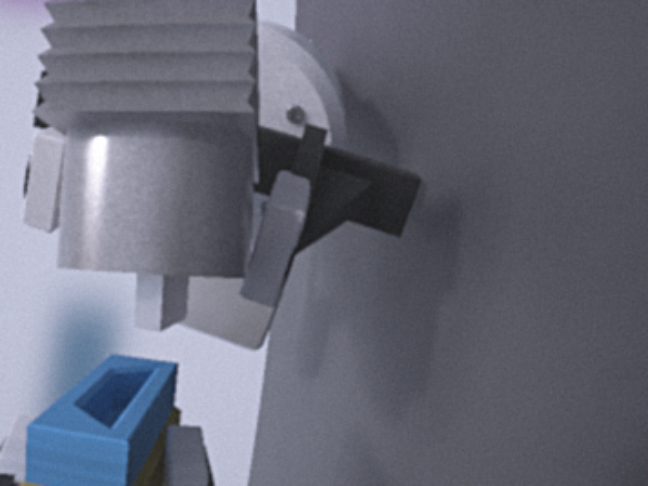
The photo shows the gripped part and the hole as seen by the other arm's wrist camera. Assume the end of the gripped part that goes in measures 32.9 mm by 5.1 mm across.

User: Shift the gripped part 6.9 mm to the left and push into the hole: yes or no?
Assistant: No. Tilt the gripped part's tail end 6° toward the viewer, pivoting on its leading end. Then make that move, and push it straight in.
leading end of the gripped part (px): (161, 323)
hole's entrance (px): (117, 387)
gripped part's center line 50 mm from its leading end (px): (175, 56)
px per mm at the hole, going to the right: 5.5
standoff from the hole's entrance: 12.5 mm
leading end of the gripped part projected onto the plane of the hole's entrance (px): (155, 389)
